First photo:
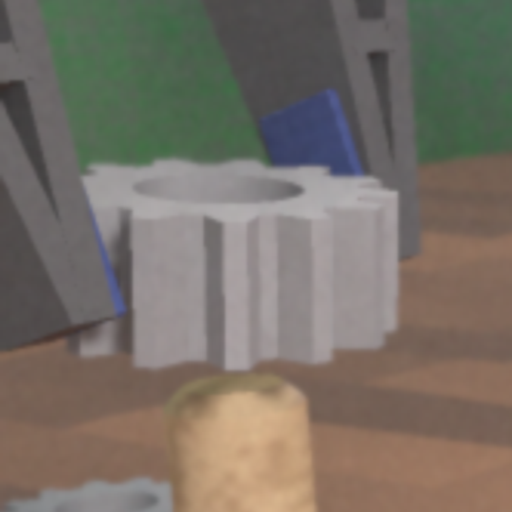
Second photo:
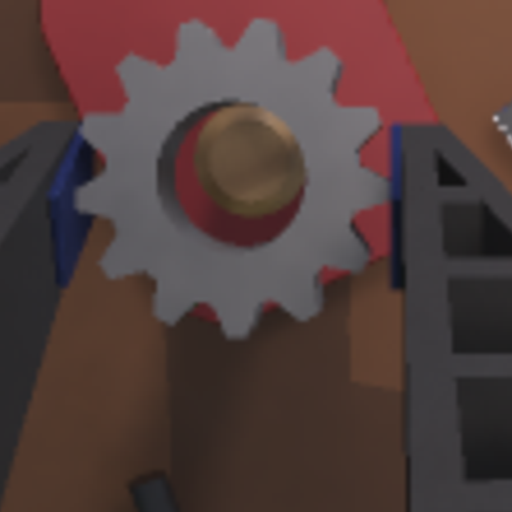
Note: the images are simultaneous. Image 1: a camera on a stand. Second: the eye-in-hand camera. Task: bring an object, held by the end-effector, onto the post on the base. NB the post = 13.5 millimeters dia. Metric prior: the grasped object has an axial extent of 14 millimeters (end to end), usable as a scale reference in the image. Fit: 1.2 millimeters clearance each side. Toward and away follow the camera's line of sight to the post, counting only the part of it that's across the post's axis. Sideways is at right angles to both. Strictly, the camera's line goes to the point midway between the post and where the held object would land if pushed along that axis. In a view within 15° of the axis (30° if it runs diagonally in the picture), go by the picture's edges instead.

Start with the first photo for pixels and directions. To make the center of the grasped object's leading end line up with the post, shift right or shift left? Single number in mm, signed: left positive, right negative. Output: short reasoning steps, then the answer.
Leading end at (221, 326), post at (233, 384)
Gap along the axis ≈ 5.6 mm
Pushed straight on, it lands at (227, 382)
Its miss has a component of 6.2 px left
Scale that way ≈ 10.7 px/mm
Offset = 6.2 / 10.7 = 0.6 mm
Final answer: -0.6
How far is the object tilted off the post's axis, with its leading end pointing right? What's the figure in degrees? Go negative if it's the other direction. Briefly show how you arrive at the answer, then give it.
Leading end at (221, 326)
10 mm back along its center line: (220, 227)
If it were straight, that would be at (212, 226)
The difference has a component of 7.8 px right
At about 10.88 px/mm, that's 7.8 / 10.88 = 0.7 mm
Its back end leans asin(0.7 / 10) = 4° that way, so its leading end points left
Final answer: -4
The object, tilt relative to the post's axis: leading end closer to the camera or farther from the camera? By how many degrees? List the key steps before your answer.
If it were straight, the object would be seen about 80° from end-on
It's seen about 76° from end-on
Its back end leans 80 - 76 = 4° closer to the camera, so its leading end points farther from the camera
Final answer: 4 degrees farther
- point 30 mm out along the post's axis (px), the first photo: (204, 78)
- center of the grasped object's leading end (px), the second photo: (243, 175)
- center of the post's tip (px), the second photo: (249, 160)
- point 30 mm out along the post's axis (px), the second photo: (223, 191)
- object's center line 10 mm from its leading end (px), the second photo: (234, 176)
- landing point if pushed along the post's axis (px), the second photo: (247, 170)
